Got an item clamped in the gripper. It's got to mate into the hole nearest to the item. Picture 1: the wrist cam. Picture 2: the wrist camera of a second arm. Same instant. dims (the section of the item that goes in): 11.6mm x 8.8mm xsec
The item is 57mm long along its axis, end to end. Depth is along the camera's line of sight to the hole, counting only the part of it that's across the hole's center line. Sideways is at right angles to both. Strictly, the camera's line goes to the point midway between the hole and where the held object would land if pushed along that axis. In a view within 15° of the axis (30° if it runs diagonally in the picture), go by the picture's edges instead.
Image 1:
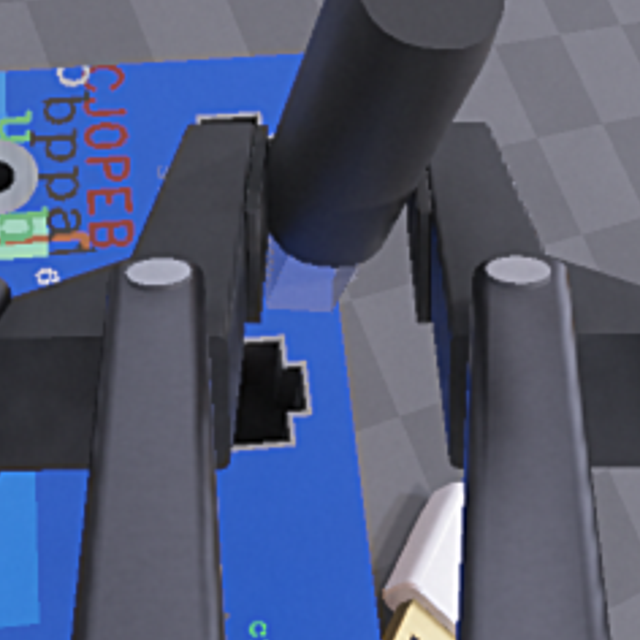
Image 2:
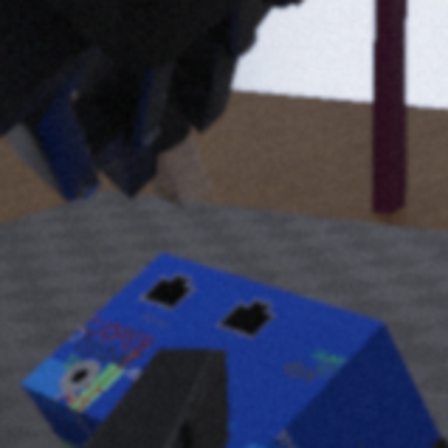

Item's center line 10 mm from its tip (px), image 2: [168, 158]
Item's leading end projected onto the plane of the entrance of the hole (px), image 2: [248, 309]
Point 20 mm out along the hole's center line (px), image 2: [208, 253]
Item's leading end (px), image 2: [184, 196]
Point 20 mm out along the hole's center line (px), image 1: [264, 328]
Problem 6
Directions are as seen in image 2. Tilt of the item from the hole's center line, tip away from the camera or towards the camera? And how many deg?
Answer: 0.9° towards
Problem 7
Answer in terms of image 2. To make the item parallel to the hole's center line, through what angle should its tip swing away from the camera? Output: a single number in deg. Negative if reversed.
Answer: 0.9
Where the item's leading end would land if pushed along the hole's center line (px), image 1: [279, 369]
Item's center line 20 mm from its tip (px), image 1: [337, 172]
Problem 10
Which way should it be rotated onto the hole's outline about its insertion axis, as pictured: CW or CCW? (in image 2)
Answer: CCW
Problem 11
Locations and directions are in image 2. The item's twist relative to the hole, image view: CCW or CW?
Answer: CW
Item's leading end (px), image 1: [298, 255]
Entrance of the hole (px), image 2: [246, 320]
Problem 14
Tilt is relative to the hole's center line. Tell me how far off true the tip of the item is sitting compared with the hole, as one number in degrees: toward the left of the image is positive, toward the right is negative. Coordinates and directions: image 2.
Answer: 6.0°
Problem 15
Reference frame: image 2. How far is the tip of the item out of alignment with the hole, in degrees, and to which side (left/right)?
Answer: 6.0 degrees, left
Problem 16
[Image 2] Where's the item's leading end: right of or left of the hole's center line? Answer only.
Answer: Right
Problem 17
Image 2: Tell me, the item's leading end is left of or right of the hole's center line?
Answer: Right
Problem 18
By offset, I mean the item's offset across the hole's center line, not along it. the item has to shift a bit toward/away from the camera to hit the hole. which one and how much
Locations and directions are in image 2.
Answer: toward, 3 mm
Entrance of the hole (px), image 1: [255, 392]
